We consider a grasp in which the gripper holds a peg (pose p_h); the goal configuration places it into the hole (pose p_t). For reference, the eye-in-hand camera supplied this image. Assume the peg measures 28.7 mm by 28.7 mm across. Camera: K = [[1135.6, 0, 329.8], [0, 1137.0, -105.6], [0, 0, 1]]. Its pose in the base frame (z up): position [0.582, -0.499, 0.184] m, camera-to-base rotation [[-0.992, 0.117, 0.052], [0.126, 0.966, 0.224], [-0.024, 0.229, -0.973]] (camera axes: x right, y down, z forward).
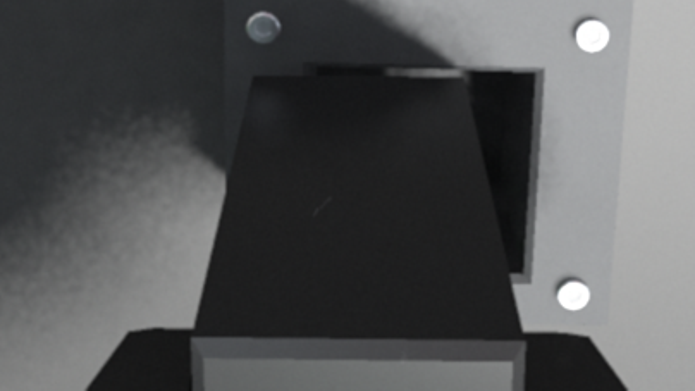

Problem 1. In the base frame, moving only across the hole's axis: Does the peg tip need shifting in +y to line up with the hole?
Yes
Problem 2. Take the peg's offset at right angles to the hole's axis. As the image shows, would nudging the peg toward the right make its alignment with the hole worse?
No
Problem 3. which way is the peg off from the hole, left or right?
left
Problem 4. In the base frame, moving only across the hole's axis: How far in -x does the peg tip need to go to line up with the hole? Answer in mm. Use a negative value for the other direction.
8.5
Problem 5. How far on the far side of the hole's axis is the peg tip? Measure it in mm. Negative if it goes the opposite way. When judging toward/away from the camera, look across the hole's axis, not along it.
-2.3
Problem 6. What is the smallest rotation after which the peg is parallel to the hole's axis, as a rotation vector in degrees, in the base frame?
[0, 0, 0]
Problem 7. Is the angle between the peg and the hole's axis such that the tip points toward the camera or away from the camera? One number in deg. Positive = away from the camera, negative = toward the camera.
0
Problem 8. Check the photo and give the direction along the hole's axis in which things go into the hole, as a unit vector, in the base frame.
[0.00, 0.00, -1.00]
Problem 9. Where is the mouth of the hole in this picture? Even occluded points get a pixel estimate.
[419, 175]
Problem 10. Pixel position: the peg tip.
[357, 168]
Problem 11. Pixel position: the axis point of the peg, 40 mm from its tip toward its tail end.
[357, 344]
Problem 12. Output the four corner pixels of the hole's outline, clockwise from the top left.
[310, 68], [537, 74], [524, 278], [307, 272]
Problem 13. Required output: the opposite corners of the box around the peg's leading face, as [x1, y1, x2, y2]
[262, 80, 453, 254]
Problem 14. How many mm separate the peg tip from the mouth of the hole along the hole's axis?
1.6 mm
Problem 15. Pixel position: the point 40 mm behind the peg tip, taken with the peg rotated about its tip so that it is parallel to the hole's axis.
[357, 344]
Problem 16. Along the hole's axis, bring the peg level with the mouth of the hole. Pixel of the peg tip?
[357, 163]
